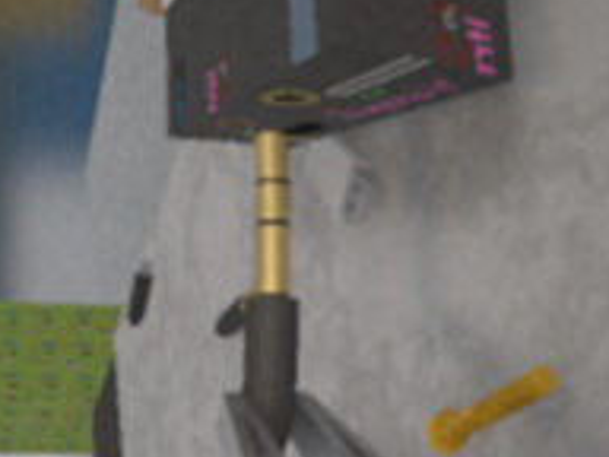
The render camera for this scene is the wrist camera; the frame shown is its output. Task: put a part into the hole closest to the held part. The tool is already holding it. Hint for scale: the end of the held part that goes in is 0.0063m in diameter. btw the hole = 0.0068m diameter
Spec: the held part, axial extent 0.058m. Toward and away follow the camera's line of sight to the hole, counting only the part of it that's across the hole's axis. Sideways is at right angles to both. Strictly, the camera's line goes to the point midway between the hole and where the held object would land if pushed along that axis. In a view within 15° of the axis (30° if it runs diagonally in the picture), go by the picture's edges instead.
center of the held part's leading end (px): [270, 134]
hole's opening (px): [289, 98]
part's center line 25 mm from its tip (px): [273, 270]
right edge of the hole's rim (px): [307, 98]
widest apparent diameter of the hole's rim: 36 px
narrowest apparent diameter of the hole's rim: 8 px
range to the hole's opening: 13.9 cm
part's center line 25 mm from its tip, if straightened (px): [268, 271]
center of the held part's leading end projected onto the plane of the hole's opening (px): [270, 95]

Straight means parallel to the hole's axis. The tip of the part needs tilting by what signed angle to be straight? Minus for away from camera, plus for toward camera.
+9°

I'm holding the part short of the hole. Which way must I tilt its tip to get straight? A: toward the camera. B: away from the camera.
A

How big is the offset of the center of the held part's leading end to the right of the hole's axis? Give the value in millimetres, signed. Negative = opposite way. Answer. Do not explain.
-3.7

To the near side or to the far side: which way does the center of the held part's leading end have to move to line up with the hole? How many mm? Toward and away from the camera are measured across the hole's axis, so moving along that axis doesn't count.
Can't tell exactly from this view: somewhere between 5.0 mm to the near side and 7.0 mm to the far side. A closer look or another angle would help.

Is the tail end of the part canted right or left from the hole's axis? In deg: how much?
2 degrees right
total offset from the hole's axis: 4.2 mm
